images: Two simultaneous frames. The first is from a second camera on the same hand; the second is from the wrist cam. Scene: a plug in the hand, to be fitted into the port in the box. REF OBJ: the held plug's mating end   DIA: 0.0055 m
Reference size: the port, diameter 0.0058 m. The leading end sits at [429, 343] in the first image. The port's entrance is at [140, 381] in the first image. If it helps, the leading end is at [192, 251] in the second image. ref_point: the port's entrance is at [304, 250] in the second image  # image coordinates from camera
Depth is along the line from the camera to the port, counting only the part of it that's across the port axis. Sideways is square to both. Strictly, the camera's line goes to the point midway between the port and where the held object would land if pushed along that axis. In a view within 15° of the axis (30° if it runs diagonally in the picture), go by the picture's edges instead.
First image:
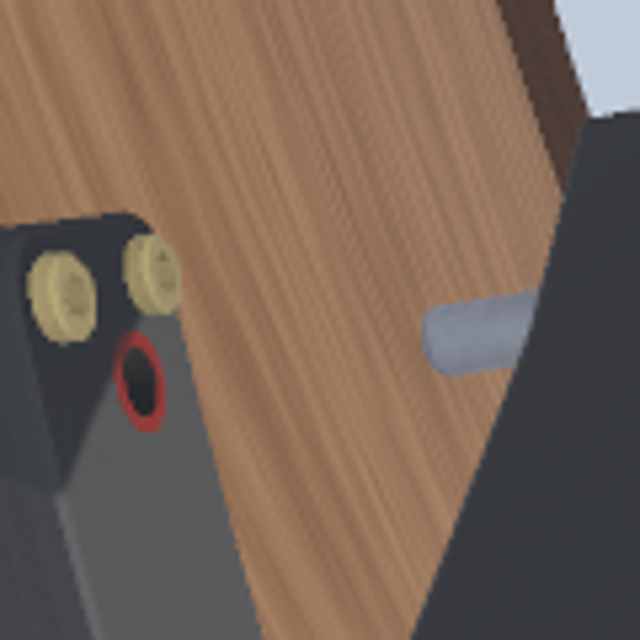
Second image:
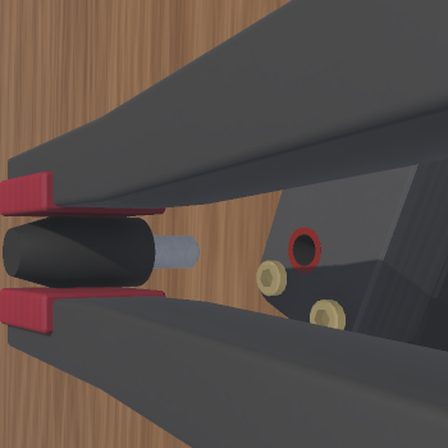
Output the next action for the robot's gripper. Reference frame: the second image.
It's lined up and straight, so guide it straight in.
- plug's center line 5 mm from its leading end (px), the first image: [494, 333]
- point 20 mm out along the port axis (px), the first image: [379, 351]
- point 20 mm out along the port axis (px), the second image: [212, 251]
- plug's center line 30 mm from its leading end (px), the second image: [29, 252]
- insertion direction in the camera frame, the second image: [0.91, -0.01, 0.41]
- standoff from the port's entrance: 24 mm
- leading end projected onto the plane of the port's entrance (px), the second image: [303, 250]
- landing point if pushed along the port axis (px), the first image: [140, 381]
